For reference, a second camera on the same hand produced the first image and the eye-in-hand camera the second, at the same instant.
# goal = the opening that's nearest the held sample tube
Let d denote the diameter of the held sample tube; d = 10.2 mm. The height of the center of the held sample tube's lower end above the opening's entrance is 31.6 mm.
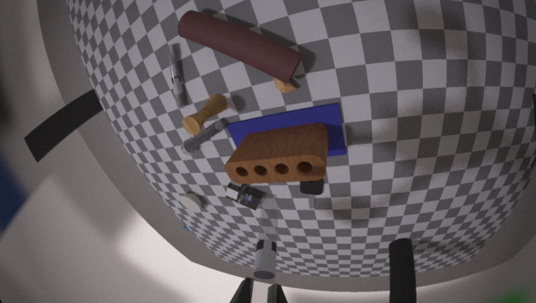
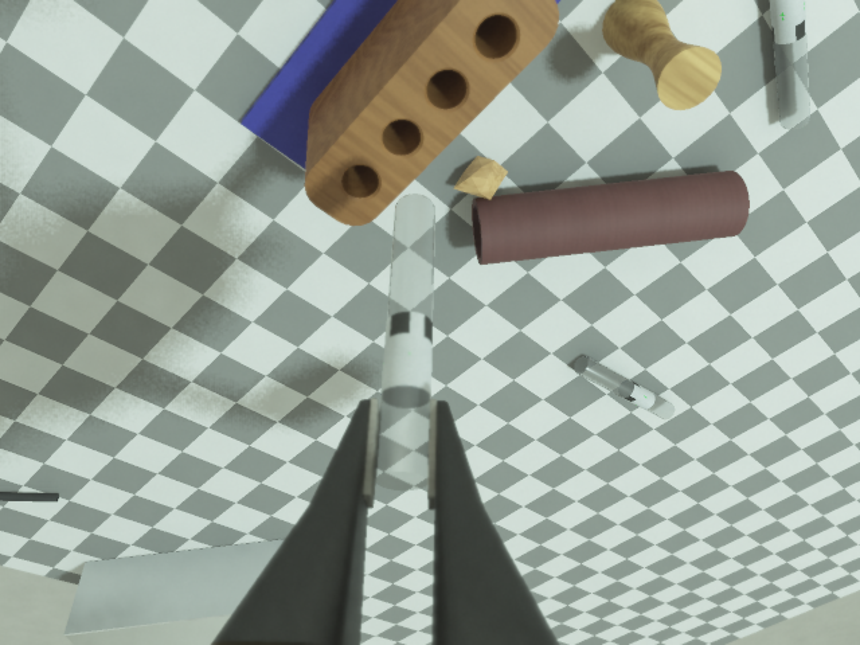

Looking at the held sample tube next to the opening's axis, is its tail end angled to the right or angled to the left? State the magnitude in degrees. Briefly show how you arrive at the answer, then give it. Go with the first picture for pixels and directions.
Tip at (270, 198)
50 mm back along its center line: (264, 268)
If it were straight, that would be at (243, 269)
The difference has a component of 18.7 px to the right
At about 2.04 px/mm, that's 18.7 / 2.04 = 9.2 mm
Its tail end leans asin(9.2 / 50) = 11° that way, so its tip points to the left
Answer: right, 11°
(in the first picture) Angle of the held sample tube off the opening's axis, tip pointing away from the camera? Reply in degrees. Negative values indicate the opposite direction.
11
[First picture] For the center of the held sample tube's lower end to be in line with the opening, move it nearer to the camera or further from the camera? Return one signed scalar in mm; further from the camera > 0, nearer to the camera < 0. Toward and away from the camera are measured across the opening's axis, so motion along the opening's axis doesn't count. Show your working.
The first picture: tip at (270, 198), opening at (281, 169)
The second picture: tip at (415, 206), opening at (401, 139)
Let g be the gap along the axis, d the offset away from the first picture's camera, and s the offset to the right in the first picture
s ≈ -0.2 mm
In the first picture it looks 20.3 mm out along the axis: 0.7 g + 0.71 d = 20.3
In the second picture it looks 16.7 mm out along the axis: 0.45 g - 0.88 d + 0.11 s = 16.7
Solving: g = 31.8 mm, d = -2.7 mm
Answer: 2.7
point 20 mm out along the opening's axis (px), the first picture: (274, 188)
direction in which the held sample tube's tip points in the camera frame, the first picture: [0.05, -0.48, 0.88]
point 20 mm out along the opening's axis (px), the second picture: (407, 174)
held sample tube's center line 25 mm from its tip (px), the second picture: (411, 286)
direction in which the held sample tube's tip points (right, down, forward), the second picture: [0.02, -0.83, 0.56]
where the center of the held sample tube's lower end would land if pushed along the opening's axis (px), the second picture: (405, 147)
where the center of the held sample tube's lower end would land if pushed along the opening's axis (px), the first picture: (282, 167)
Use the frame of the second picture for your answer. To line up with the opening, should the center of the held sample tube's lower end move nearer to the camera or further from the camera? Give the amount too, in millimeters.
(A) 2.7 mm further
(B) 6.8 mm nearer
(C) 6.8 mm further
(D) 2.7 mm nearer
D
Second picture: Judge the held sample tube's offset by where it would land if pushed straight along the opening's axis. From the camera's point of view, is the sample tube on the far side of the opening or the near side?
The far side
